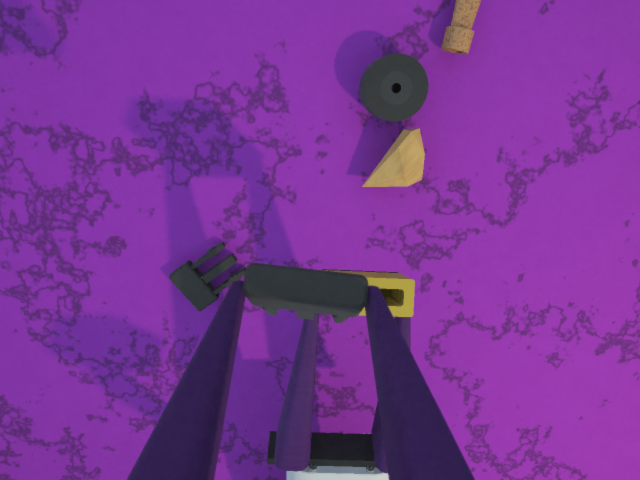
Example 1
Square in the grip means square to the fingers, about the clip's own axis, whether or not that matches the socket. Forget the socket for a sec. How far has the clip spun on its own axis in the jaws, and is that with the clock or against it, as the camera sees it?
5 degrees with the clock

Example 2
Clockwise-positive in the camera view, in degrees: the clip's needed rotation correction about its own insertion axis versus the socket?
-4°

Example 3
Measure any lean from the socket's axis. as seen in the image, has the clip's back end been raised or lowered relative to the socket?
it's been raised.

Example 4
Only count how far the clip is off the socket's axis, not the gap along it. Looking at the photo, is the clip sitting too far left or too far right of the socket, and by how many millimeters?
Too far left, 26 mm
